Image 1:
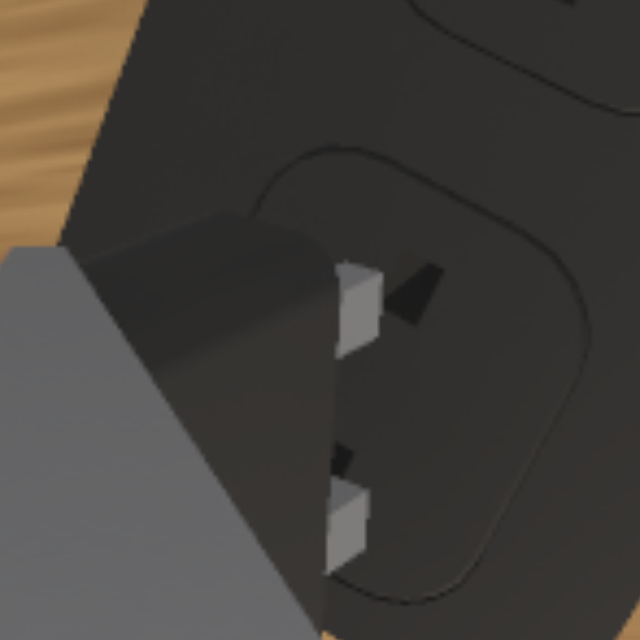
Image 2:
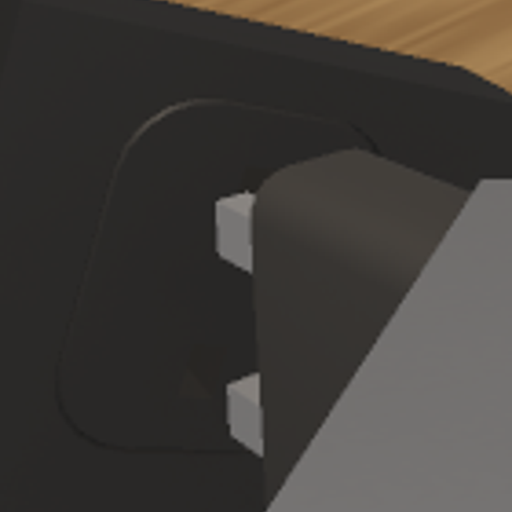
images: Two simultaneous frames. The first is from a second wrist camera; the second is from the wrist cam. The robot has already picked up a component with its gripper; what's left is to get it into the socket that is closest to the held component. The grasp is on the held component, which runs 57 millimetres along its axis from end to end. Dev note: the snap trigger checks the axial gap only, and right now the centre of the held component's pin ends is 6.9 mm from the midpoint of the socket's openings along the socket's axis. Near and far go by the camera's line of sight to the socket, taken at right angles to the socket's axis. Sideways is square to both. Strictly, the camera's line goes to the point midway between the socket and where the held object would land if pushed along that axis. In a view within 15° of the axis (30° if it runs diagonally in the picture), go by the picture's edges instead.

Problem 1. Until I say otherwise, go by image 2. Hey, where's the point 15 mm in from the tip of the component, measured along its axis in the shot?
(315, 360)

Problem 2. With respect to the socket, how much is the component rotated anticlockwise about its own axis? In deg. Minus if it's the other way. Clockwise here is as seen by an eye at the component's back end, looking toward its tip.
+19

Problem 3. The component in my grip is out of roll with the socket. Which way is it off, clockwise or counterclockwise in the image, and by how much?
Counterclockwise, by 19°.

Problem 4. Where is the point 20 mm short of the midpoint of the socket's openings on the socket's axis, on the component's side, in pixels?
(300, 358)

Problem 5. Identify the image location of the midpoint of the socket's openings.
(228, 284)

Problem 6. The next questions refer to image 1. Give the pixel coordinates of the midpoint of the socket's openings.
(365, 379)

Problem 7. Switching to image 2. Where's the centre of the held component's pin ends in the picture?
(235, 314)

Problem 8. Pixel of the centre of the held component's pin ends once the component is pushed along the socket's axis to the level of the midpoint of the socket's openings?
(213, 289)

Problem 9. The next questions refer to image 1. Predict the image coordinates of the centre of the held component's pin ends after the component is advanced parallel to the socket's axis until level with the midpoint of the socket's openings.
(384, 382)

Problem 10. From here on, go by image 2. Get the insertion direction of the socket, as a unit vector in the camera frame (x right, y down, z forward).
[-0.52, -0.29, 0.80]

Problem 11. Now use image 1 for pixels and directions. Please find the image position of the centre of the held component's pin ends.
(358, 406)

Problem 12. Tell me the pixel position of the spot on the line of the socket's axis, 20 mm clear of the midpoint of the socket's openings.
(281, 454)
